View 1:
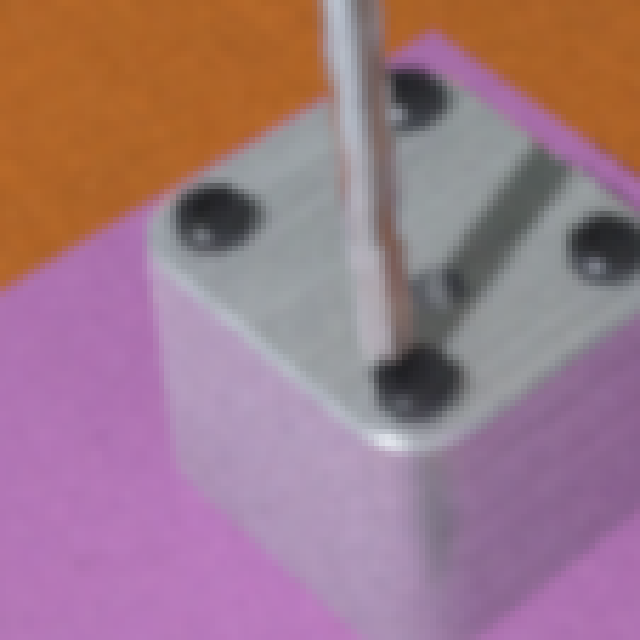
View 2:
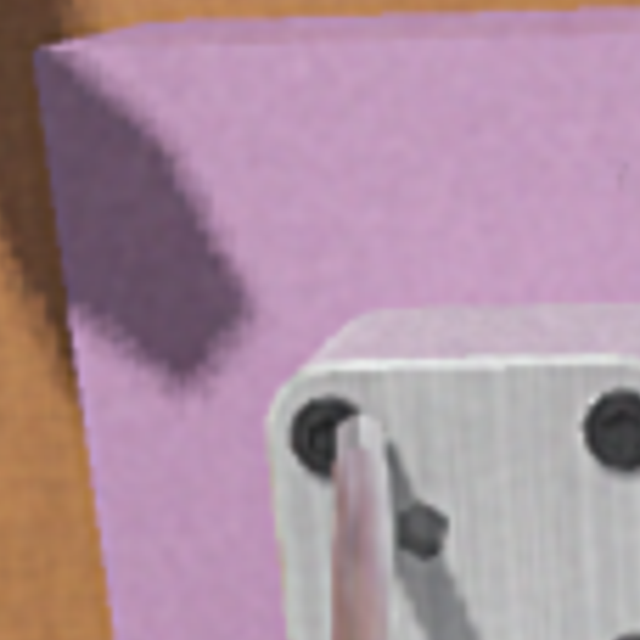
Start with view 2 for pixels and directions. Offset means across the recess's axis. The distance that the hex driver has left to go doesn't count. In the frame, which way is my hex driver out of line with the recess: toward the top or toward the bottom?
top
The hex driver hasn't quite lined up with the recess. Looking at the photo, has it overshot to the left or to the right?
It has overshot to the left.
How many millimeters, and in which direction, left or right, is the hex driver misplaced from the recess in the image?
4 mm, left
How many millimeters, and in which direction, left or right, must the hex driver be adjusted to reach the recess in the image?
4 mm, right
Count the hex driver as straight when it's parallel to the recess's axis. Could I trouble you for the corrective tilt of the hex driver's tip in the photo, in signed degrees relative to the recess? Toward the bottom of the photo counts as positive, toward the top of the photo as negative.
+4°
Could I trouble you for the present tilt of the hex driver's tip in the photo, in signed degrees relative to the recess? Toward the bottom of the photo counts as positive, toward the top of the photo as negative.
-4°
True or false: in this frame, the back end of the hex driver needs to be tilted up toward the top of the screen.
True
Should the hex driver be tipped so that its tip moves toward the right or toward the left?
Its tip should move toward the right.
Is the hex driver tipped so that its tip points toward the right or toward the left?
Its tip points toward the left.
